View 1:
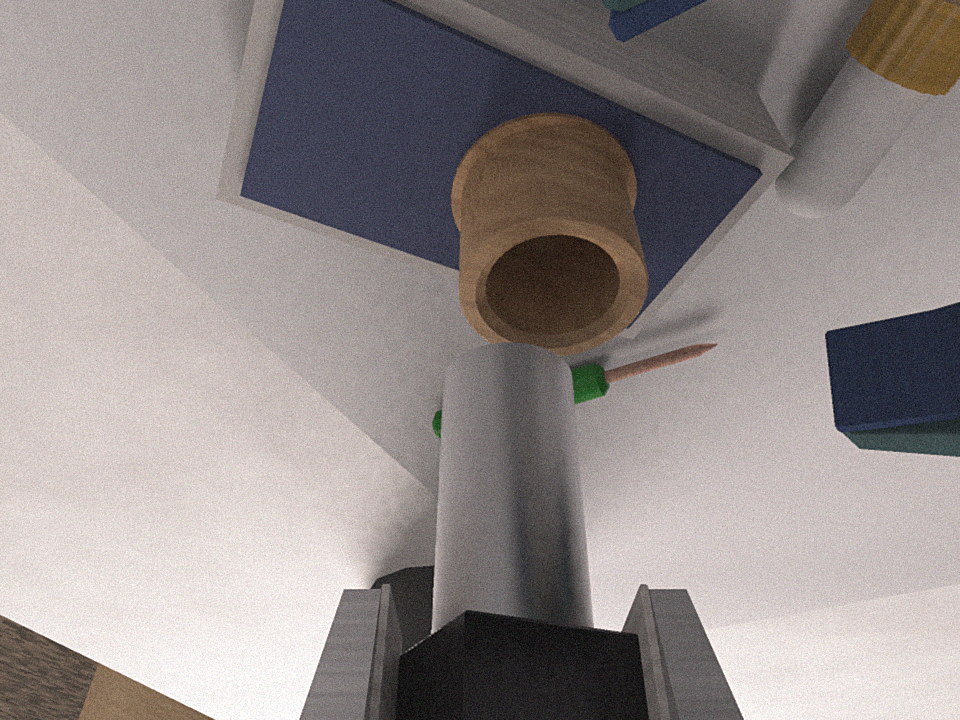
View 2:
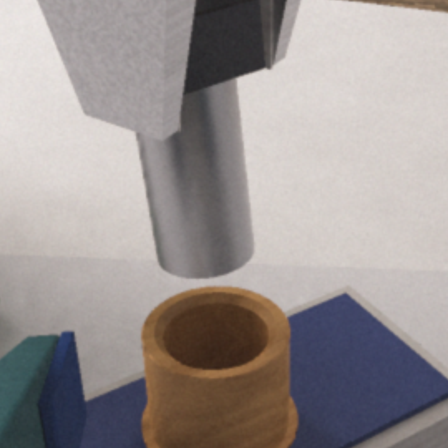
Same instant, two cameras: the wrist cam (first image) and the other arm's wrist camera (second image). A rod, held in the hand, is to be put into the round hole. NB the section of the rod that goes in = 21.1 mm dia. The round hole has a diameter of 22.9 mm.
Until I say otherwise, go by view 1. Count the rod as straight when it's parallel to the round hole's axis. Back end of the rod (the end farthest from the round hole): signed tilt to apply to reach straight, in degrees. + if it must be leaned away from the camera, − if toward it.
-5.6°

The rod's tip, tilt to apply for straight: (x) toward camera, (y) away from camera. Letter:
y

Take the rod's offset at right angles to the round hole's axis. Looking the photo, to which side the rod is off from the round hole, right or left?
Left

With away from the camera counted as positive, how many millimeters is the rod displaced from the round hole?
7 mm
